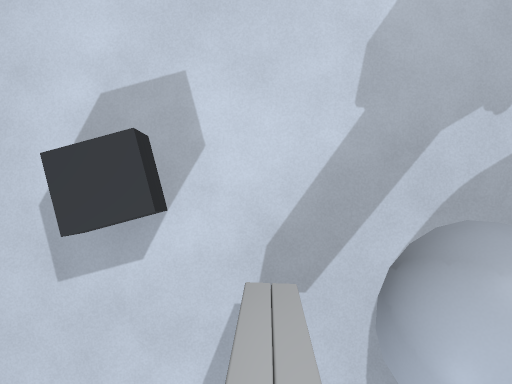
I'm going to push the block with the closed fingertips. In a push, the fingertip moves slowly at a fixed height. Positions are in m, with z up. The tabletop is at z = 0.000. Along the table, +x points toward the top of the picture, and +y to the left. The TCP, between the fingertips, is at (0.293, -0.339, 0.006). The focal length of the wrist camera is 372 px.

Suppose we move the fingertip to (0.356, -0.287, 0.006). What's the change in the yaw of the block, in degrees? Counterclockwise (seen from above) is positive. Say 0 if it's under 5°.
69

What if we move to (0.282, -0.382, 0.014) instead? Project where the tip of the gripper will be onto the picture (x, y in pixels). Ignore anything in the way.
(414, 341)

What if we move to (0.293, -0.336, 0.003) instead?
(261, 296)
